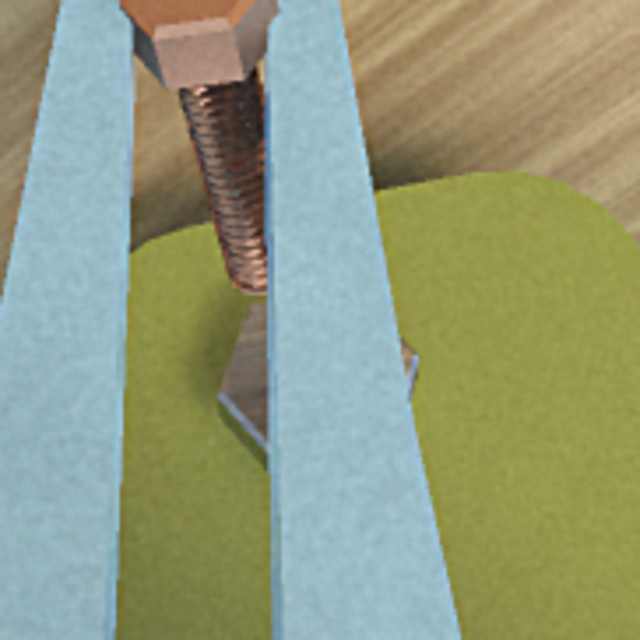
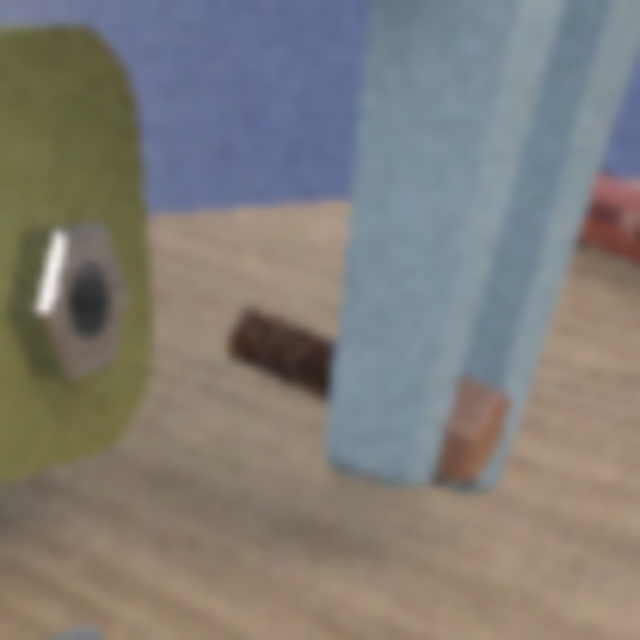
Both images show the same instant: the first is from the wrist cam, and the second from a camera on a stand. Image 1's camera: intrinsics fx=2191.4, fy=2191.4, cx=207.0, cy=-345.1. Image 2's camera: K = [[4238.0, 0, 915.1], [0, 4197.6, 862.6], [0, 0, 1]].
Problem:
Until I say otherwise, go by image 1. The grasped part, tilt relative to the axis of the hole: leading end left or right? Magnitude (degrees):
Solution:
right, 11°
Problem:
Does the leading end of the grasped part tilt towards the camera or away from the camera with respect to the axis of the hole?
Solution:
towards
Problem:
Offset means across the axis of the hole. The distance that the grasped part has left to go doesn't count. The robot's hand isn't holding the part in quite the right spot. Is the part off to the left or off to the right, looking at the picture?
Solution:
It's off to the left.
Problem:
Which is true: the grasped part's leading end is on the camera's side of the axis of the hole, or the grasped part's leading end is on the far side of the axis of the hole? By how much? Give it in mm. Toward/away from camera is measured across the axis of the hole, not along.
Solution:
far side, 1.8 mm
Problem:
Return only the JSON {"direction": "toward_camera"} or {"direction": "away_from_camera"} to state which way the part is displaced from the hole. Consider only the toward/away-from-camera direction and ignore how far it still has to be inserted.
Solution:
{"direction": "away_from_camera"}
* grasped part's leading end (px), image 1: [266, 267]
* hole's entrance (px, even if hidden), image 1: [318, 374]
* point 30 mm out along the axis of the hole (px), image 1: [326, 158]
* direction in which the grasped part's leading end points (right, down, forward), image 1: [0.20, 0.86, 0.47]
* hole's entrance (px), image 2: [89, 301]
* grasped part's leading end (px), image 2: [239, 332]
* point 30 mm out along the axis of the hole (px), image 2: [427, 310]
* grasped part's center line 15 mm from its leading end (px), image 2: [407, 405]
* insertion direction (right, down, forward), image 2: [-0.94, -0.07, 0.33]
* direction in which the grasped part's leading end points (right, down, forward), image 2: [-0.91, -0.40, 0.11]
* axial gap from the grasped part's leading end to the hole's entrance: 11.8 mm
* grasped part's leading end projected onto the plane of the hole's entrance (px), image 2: [109, 328]
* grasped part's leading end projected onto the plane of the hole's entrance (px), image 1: [267, 345]
